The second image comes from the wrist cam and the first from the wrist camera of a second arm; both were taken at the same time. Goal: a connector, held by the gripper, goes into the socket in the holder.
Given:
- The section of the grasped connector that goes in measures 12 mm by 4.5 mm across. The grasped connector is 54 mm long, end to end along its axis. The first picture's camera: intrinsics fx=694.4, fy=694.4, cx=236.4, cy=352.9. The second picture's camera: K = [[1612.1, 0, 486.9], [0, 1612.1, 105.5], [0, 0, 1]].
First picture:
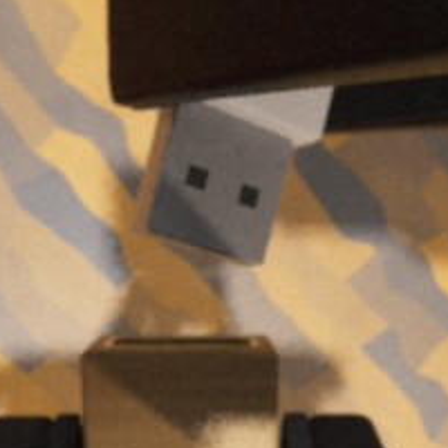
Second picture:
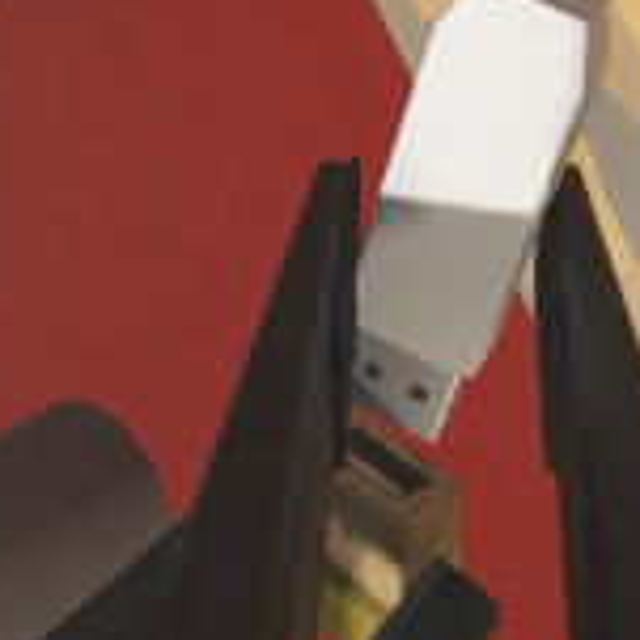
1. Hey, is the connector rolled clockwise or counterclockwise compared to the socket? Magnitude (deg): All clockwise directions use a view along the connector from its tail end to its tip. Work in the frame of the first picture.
counterclockwise, 25 deg
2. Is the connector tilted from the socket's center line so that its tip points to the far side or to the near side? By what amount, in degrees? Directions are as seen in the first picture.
near side, 7 deg
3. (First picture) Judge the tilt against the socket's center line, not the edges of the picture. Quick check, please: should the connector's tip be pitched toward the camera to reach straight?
No
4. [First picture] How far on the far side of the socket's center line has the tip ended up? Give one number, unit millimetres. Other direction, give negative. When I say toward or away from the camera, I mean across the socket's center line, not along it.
0.6
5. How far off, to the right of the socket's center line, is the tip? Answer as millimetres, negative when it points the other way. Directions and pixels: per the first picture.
1.4
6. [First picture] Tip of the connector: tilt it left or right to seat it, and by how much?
Right by 14°
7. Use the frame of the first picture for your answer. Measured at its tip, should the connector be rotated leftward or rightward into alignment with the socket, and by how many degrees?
Rightward, 14°
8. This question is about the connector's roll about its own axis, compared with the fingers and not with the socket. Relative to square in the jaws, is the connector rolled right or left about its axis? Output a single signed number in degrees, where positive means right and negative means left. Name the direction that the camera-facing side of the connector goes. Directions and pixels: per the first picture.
-21
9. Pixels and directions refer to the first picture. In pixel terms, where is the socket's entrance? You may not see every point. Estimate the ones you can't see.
(182, 342)
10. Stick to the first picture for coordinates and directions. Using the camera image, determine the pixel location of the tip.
(197, 249)
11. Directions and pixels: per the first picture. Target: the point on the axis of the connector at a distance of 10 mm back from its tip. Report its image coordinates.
(224, 142)
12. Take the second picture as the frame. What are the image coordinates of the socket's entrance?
(377, 463)
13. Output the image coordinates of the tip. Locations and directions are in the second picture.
(389, 407)
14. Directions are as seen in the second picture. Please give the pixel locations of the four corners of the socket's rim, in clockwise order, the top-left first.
(322, 447), (356, 425), (434, 481), (399, 504)
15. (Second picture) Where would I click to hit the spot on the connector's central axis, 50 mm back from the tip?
(531, 20)
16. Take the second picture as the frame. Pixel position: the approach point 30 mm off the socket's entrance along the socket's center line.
(374, 235)
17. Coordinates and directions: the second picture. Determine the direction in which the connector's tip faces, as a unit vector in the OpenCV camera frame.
[-0.29, 0.79, 0.54]
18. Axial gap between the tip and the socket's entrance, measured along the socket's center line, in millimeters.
8.5 mm
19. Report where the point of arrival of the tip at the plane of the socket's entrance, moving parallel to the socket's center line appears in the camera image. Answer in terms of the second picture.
(390, 467)
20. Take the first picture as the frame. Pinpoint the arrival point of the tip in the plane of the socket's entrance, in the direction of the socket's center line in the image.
(197, 341)
